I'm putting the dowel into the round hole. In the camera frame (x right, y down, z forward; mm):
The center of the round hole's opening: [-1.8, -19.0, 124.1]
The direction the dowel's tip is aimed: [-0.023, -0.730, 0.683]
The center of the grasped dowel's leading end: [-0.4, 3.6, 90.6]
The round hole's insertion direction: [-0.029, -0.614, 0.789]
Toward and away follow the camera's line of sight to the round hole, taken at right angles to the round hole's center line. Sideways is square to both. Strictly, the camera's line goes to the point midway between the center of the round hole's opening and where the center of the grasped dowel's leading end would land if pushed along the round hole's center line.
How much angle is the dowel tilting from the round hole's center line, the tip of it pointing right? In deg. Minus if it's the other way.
+1

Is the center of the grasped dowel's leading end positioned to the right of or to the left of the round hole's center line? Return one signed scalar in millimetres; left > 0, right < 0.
-0.3

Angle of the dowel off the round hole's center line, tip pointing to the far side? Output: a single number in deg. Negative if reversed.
-9

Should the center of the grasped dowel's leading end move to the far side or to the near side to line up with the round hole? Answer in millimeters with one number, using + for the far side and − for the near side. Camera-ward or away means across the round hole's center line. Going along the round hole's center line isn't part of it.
+2.8
